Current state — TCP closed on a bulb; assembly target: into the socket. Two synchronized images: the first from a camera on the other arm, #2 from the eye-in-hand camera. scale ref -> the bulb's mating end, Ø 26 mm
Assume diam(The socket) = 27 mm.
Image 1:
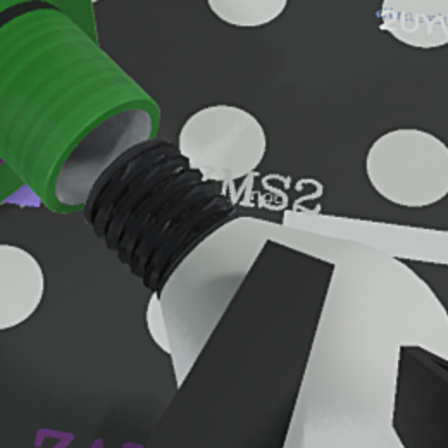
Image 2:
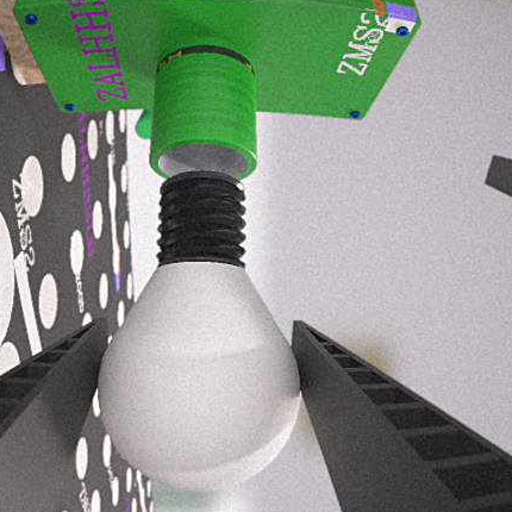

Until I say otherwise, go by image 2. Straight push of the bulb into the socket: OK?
Yes. It's lined up and straight, so push it straight in.
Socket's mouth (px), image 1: (104,158)
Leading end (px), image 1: (126,181)
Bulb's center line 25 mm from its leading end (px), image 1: (203,260)
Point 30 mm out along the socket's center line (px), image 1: (195,251)
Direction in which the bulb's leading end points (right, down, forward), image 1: [-0.65, -0.70, 0.29]
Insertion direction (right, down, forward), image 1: [-0.65, -0.70, 0.29]
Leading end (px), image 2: (202,187)
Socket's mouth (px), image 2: (203,165)
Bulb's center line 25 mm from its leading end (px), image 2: (200,269)
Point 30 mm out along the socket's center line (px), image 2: (201,261)
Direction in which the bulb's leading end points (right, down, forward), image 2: [0.01, -0.99, 0.17]
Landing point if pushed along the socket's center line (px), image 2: (203,165)
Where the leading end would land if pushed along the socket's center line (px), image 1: (104,158)
